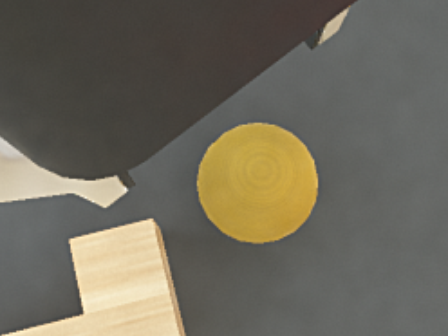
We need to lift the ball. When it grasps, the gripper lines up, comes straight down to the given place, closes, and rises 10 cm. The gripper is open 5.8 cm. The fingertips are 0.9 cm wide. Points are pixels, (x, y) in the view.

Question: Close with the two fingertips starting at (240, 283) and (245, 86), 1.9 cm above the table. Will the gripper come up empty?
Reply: No
